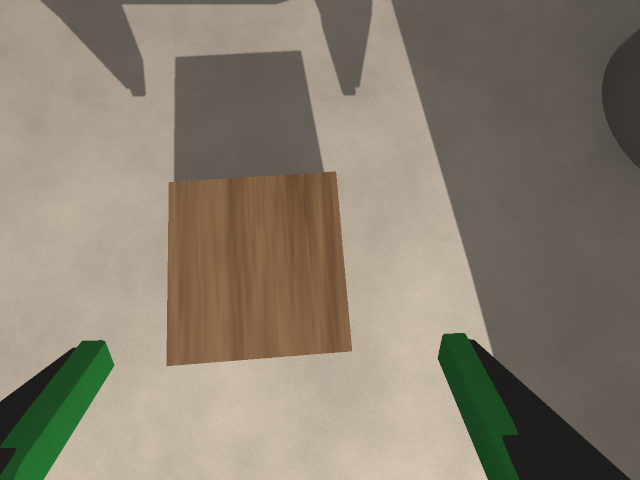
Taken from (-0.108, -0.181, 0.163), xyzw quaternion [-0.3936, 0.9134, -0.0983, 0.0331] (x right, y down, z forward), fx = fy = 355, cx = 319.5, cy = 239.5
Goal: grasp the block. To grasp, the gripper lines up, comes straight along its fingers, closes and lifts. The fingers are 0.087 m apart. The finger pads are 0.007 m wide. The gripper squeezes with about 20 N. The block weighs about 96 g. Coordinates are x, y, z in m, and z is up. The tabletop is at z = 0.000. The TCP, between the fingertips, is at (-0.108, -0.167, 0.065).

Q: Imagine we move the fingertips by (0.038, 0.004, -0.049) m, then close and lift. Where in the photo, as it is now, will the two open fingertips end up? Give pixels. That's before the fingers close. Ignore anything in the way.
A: (114, 276) and (325, 272)

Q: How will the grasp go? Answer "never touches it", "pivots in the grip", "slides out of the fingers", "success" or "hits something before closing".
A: hits something before closing

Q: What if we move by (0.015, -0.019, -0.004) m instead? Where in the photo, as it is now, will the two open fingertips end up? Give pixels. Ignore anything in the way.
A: (140, 266) and (440, 261)

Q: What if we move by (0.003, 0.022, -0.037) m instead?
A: (115, 379) and (357, 373)

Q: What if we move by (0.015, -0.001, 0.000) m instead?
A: (82, 308) and (403, 302)
